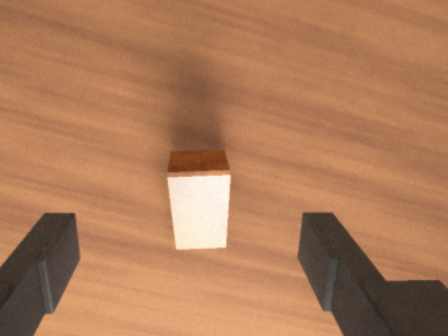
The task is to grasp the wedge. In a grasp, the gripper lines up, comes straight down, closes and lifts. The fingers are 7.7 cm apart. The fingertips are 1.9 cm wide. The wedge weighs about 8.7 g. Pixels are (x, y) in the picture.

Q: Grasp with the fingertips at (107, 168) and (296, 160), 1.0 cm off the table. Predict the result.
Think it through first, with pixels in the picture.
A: Way in: clear.
The fingers overlap it by 1.2 cm from their tips.
Width at the pads: 2.3 cm
Once gripped, the pads press on it head-on.
Weight: about 8.7 g
Center of mass: (199, 195), 1.4 cm horizontally from the middle of where it's gripped
The pads can hold that.
Answer: It's held firmly, and lifts cleanly.
